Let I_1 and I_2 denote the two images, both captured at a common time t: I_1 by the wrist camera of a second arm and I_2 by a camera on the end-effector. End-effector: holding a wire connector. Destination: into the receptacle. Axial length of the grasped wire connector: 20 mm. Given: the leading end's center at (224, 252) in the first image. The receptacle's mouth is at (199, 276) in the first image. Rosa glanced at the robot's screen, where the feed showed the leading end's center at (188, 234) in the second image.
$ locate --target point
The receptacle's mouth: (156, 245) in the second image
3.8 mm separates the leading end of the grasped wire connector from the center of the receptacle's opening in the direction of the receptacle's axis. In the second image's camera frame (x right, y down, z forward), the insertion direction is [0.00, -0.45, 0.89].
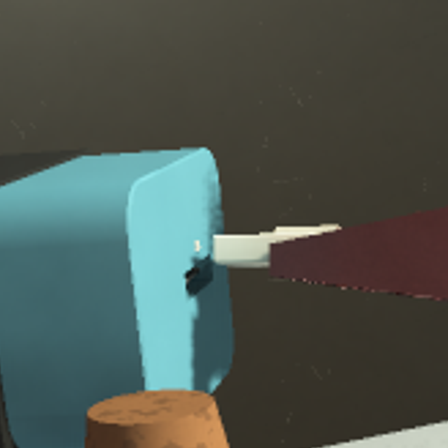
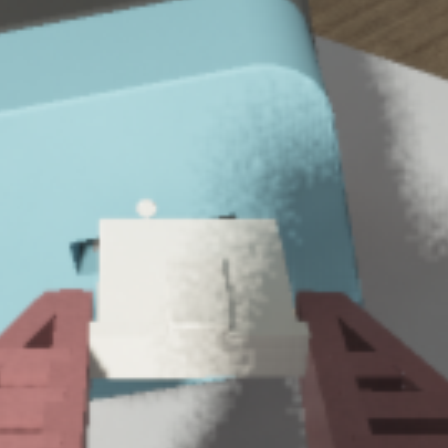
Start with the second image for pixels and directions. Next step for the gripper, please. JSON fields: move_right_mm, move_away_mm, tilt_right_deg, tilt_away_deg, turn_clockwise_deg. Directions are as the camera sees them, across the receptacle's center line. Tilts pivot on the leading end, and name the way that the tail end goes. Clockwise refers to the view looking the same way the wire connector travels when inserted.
{"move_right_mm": -3.6, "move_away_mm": 3.9, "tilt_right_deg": -1, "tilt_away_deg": -2, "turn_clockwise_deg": -12}
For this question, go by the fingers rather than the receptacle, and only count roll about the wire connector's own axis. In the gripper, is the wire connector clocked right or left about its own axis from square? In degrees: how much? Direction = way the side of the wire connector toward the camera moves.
0 deg
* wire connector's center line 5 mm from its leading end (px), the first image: (253, 251)
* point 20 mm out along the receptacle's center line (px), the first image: (316, 270)
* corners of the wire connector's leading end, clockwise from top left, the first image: (212, 235), (235, 241), (235, 267), (213, 263)
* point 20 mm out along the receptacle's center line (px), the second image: (156, 359)
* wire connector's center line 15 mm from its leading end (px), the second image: (195, 321)
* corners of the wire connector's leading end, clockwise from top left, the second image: (100, 216), (276, 216), (274, 251), (100, 251)
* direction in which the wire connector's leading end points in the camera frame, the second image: [-0.03, -0.47, 0.88]
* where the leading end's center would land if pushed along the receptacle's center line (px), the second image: (187, 215)
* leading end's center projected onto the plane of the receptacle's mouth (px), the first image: (203, 253)
